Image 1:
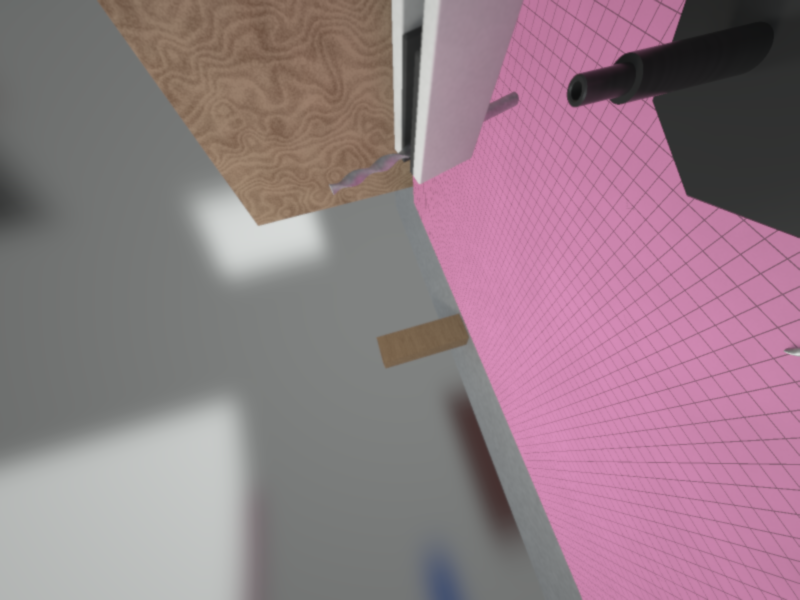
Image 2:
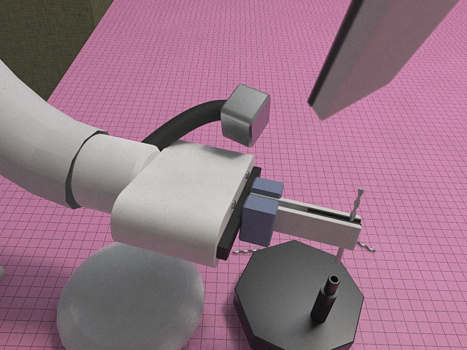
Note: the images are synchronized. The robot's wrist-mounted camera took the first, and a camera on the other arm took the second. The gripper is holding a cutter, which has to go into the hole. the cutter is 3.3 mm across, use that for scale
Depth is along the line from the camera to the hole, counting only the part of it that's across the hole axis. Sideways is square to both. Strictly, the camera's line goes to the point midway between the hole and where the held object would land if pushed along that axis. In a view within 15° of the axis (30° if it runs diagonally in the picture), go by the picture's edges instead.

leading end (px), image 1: (515, 98)
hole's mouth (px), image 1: (575, 91)
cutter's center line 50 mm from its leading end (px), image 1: (342, 184)
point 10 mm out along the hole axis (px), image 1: (540, 99)
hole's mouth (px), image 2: (334, 279)
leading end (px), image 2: (337, 262)
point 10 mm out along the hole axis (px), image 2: (338, 270)
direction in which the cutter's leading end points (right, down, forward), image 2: [-0.11, 0.86, 0.51]
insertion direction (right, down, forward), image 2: [-0.04, 0.72, 0.70]
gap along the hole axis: 18.2 mm
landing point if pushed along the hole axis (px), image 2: (330, 277)
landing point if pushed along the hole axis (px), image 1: (580, 82)

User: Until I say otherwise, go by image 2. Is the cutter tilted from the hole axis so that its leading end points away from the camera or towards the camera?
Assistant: towards

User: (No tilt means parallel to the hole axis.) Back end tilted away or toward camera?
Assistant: away

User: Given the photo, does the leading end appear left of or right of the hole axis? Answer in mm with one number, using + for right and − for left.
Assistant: -2.5

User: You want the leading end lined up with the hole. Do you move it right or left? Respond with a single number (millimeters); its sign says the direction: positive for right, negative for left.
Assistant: 2.5
